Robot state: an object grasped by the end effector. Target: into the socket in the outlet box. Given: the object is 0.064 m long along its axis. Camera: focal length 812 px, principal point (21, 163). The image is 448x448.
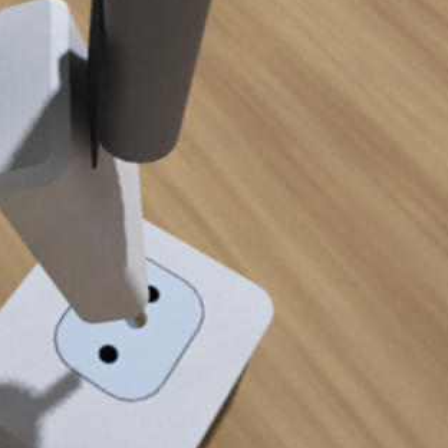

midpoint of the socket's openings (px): (129, 323)
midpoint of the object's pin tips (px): (134, 277)
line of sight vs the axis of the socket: 24 degrees
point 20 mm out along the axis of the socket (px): (138, 286)
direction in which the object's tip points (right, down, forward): [0.37, 0.56, 0.74]
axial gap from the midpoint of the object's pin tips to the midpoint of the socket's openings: 31.3 mm
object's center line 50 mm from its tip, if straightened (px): (165, 133)
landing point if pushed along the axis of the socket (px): (121, 337)
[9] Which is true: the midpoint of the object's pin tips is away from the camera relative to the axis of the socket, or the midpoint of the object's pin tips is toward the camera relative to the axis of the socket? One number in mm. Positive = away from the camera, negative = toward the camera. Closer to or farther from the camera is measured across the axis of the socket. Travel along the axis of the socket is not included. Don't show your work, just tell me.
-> -3.9
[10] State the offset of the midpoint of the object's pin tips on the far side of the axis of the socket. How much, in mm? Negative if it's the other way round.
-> -3.9
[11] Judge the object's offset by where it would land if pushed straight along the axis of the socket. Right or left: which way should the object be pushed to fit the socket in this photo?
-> It should be pushed to the right.
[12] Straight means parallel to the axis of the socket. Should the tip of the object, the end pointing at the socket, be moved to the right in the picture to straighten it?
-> No
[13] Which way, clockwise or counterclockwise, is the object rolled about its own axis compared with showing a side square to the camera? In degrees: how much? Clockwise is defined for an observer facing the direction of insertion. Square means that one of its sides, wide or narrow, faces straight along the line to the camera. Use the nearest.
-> clockwise, 23 degrees
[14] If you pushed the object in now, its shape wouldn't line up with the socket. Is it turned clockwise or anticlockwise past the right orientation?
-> It's turned anticlockwise past it.
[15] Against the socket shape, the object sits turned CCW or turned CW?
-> CCW
